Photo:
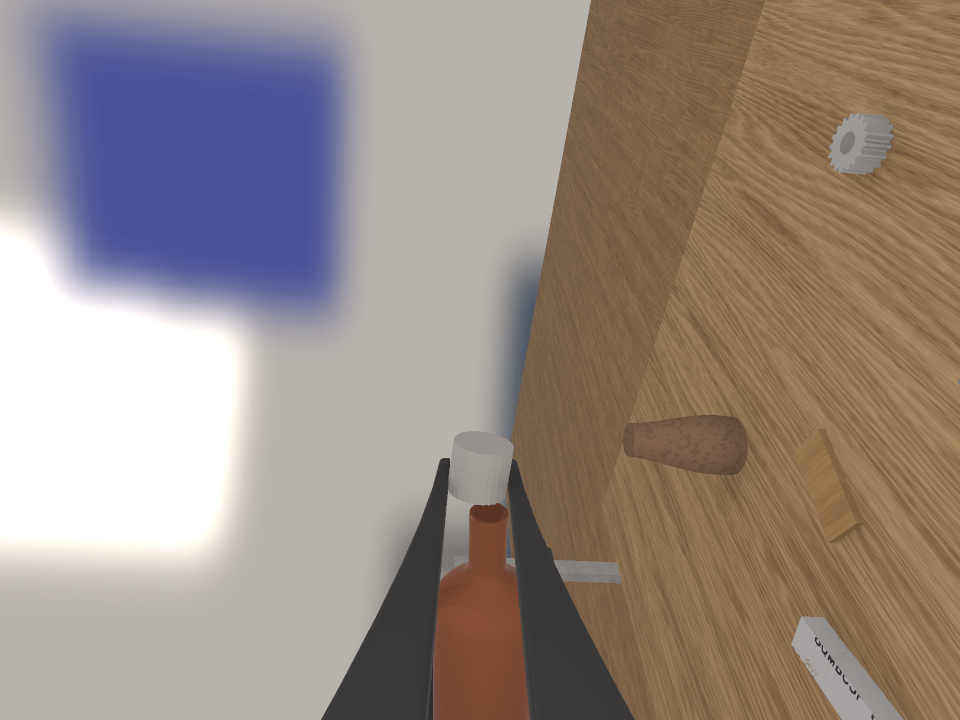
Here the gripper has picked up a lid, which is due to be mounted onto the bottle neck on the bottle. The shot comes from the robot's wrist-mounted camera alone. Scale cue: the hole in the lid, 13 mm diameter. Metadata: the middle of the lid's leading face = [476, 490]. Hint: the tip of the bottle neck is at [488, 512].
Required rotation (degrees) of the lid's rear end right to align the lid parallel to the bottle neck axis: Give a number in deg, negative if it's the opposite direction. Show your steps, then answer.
Leading end at [476, 490]
10 mm back along its center line: [481, 458]
If it were straight, that would be at [477, 459]
The difference has a component of 4.3 px right
At about 3.57 px/mm, that's 4.3 / 3.57 = 1.2 mm
Its rear end leans asin(1.2 / 10) = 7° that way, so its leading end points left
Answer: -7
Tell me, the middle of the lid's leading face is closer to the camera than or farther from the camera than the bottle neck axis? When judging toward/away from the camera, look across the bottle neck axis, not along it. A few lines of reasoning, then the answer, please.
Leading end at [476, 490], bottle neck at [488, 512]
Gap along the axis ≈ 6.4 mm
Pushed straight on, it lands at [476, 509]
Its miss has a component of 2.0 px farther from the camera
Scale that way ≈ 2.04 px/mm
Offset = 2.0 / 2.04 = 1.0 mm
Answer: Farther
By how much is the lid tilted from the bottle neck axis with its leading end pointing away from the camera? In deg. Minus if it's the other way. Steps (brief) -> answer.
If it were straight, the lid would be seen about 57° from end-on
It's seen about 64° from end-on
Its rear end leans 64 - 57 = 7° farther from the camera, so its leading end points closer to the camera
Answer: -7
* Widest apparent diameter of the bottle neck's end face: 39 px
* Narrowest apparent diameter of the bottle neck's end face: 23 px
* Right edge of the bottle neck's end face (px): [508, 512]
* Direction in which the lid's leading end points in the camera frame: [-0.14, 0.96, 0.25]
